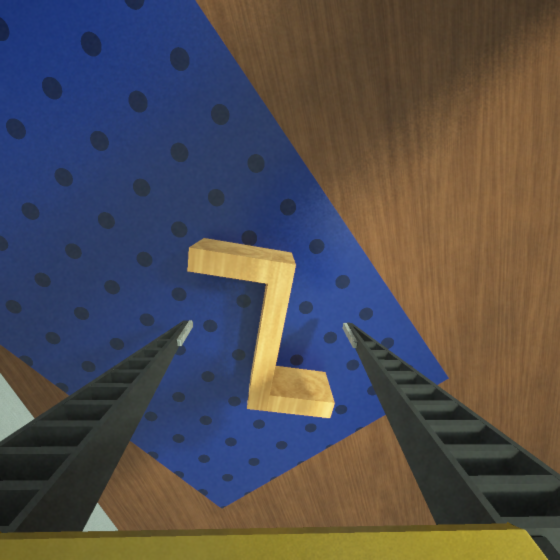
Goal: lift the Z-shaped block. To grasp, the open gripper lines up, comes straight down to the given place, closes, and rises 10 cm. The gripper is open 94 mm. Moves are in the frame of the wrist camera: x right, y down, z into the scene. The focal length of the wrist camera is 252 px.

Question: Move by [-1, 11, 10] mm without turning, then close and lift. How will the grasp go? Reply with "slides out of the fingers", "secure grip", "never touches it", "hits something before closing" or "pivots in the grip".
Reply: secure grip

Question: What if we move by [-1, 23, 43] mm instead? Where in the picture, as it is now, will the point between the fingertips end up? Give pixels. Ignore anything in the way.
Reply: [269, 343]

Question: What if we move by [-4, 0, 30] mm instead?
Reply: [265, 317]

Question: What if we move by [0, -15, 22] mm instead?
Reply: [270, 298]

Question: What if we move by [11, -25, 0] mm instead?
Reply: [287, 284]
